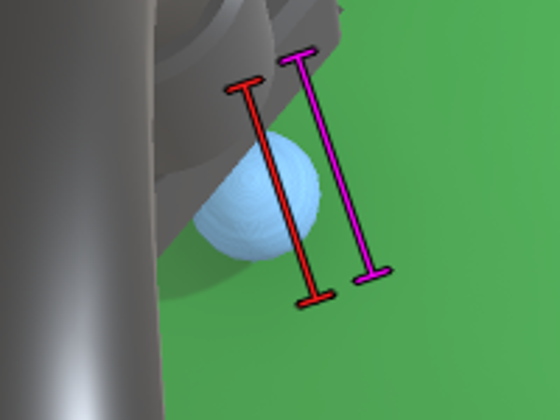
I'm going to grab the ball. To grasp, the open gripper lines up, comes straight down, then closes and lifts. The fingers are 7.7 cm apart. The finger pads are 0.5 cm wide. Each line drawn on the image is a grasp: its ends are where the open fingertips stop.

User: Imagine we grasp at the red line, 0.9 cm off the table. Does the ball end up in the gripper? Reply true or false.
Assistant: true
